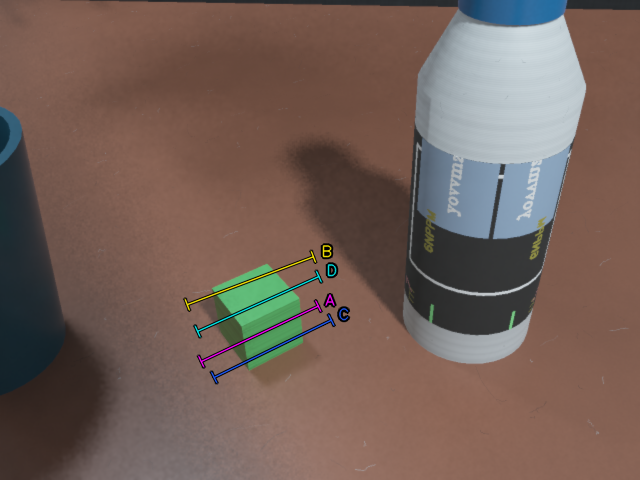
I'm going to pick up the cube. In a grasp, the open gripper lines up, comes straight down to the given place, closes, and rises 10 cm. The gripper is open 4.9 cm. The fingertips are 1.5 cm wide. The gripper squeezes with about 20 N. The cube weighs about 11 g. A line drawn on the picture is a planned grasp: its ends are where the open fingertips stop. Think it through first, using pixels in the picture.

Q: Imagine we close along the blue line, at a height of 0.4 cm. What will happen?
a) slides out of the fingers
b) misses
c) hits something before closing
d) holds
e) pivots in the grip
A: Open fingertips: [214, 377] and [331, 320]
Way in: clear.
The fingers overlap it by 1.9 cm from their tips.
Width at the pads: 2.2 cm
Once gripped, the pads press on it head-on.
Weight: about 11 g
Center of mass: [258, 316], 0.9 cm horizontally from the middle of where it's gripped
The pads can hold that.
Answer: d
